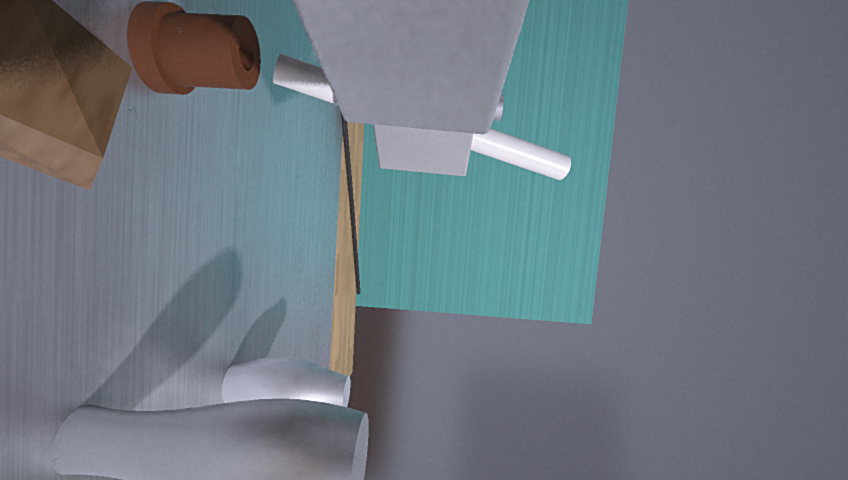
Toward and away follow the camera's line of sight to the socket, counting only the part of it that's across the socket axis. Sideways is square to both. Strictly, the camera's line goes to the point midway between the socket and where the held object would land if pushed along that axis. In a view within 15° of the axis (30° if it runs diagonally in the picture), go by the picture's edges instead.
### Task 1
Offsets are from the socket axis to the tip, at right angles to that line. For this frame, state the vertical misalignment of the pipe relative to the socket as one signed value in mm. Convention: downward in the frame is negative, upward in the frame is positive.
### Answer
-3 mm
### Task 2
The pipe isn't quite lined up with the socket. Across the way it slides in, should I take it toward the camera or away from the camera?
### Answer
toward
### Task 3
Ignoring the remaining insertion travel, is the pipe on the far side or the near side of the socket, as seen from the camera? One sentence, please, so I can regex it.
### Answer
It is on the far side.
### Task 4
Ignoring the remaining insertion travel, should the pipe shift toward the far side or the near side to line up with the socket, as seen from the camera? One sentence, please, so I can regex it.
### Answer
It should shift toward the near side.
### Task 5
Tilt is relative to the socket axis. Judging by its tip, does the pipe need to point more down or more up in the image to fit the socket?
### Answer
down
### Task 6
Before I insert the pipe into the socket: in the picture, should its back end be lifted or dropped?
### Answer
Lifted
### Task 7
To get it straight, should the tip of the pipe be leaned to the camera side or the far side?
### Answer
Lean it 12° to the far side.
